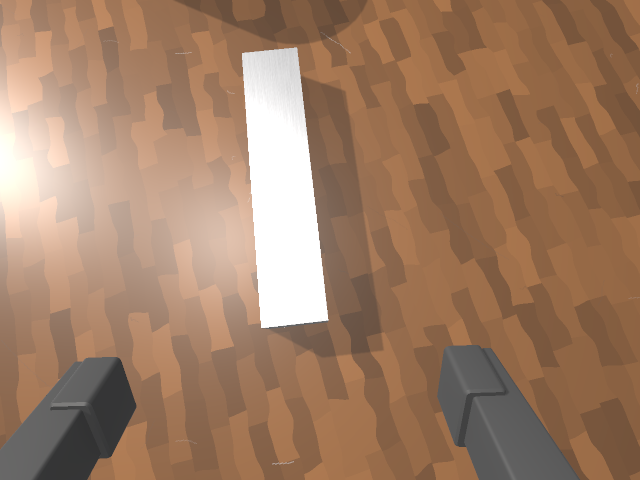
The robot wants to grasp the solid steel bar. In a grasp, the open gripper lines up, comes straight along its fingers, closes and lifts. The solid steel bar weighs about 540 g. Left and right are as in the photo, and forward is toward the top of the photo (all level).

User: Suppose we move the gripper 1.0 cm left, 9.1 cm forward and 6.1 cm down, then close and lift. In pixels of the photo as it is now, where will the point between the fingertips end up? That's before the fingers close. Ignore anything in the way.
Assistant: (280, 156)

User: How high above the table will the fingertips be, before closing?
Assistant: 1.4 cm

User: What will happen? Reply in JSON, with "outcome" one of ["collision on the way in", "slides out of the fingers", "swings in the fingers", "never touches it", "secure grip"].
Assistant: {"outcome": "secure grip"}
